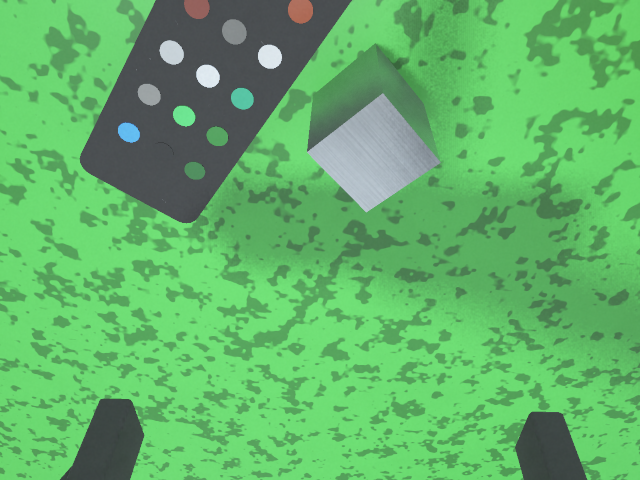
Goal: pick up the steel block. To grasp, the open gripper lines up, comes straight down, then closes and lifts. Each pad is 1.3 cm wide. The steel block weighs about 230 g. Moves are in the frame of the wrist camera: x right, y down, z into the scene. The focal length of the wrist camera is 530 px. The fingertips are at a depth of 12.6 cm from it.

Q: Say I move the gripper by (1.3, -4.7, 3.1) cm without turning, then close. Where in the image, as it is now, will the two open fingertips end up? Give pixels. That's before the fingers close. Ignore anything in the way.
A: (219, 225) and (526, 232)

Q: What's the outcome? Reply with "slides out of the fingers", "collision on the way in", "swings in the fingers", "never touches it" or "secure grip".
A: never touches it
